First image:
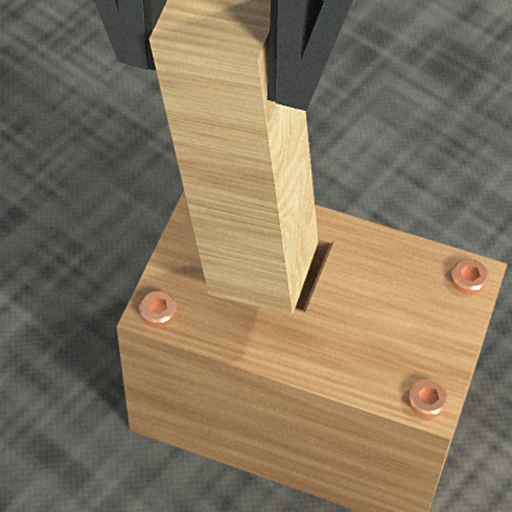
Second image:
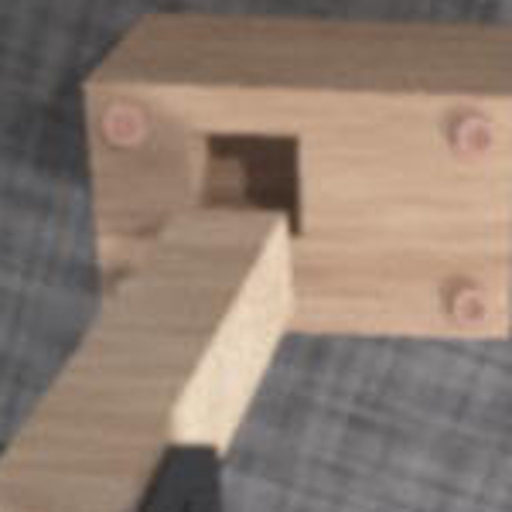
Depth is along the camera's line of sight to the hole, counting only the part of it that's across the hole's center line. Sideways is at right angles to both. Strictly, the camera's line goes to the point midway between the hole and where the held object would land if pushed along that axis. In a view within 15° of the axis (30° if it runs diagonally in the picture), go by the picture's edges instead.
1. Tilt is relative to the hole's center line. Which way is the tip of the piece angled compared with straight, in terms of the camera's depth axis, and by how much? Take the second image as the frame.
Toward the camera, 5°
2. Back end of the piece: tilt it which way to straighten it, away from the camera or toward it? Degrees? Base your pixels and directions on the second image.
Toward the camera, 5°
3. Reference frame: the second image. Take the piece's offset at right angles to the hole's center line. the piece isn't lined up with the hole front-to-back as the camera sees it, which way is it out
back, away from the camera
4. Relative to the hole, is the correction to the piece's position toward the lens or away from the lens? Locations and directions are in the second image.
Toward the lens
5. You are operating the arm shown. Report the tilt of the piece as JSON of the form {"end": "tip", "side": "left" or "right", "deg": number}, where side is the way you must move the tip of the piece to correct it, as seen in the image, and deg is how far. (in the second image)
{"end": "tip", "side": "left", "deg": 3}
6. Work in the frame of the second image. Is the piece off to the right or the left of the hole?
It's off to the right.
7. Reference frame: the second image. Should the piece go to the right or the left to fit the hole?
It should go to the left.
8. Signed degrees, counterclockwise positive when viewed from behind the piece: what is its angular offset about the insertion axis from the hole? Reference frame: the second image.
+2
